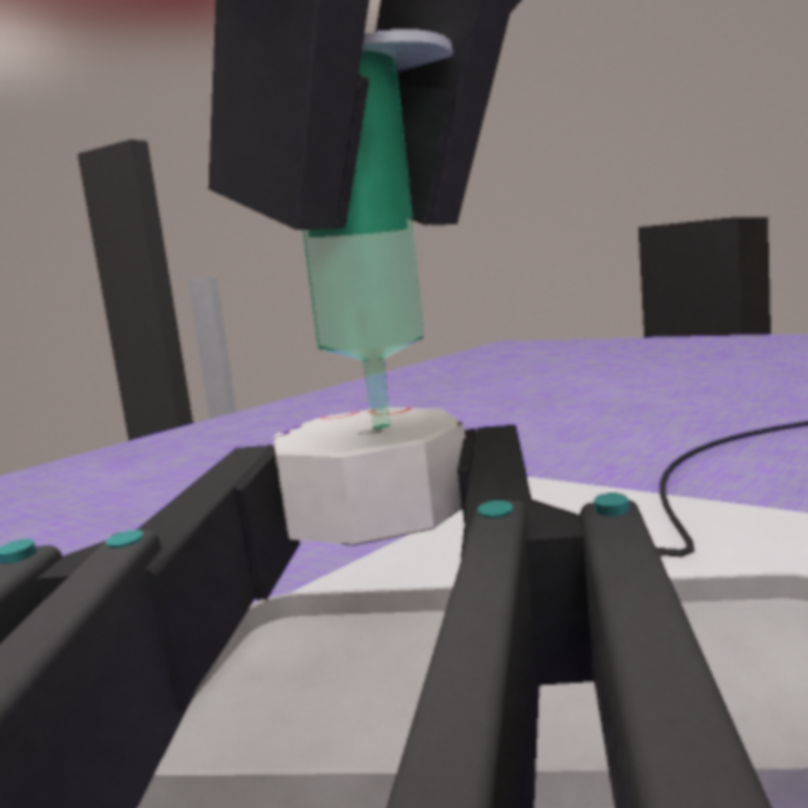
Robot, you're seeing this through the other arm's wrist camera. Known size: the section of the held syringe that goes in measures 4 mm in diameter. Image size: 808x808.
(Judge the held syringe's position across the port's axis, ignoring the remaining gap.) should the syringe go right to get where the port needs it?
no

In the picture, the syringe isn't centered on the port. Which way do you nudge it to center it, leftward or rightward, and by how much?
Leftward, 2.1 mm

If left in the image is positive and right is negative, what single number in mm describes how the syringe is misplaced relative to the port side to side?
-2.1 mm
